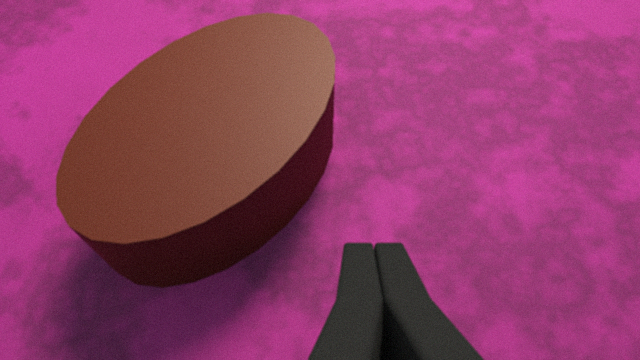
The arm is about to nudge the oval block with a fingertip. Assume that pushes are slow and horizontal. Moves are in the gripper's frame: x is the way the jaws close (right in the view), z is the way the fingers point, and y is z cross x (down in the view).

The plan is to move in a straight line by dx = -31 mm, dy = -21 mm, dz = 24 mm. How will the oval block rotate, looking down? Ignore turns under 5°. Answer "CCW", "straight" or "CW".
straight
